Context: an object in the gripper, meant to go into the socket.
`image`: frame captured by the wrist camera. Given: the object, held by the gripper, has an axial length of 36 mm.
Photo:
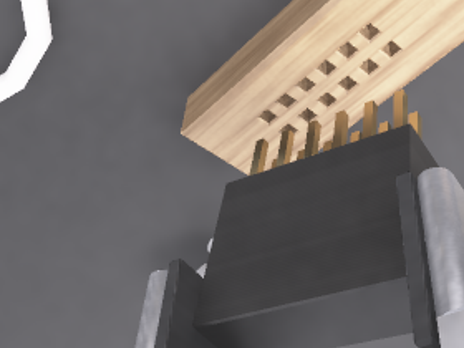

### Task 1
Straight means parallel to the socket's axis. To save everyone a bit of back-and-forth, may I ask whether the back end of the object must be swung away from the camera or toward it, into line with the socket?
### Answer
Toward
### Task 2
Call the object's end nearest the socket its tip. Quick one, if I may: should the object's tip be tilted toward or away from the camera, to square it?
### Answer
Away
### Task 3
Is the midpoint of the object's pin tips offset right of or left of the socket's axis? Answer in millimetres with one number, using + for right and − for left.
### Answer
+1.4
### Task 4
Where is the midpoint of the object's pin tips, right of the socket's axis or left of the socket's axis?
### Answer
Right
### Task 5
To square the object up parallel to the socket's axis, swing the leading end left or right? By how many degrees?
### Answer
Left, 5.5°
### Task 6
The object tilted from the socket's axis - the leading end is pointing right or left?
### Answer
Right
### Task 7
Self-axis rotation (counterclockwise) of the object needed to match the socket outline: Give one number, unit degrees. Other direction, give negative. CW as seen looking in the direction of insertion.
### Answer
+16.8
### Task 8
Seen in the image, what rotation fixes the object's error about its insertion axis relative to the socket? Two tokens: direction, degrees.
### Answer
anticlockwise 16.8
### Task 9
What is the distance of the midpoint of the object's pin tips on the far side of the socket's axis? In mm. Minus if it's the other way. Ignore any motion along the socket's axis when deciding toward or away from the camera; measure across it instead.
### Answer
+0.5
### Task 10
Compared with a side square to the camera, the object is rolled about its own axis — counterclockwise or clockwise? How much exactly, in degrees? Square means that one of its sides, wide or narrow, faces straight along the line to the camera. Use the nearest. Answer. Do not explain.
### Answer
Counterclockwise, 33.3°
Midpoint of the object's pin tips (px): (336, 129)
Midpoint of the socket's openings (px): (326, 85)
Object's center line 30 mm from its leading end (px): (319, 289)
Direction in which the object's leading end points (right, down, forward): [0.12, -0.68, 0.72]
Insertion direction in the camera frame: [0.02, -0.66, 0.75]
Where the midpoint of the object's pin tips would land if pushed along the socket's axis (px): (334, 87)
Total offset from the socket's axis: 1.5 mm
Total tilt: 5.8°
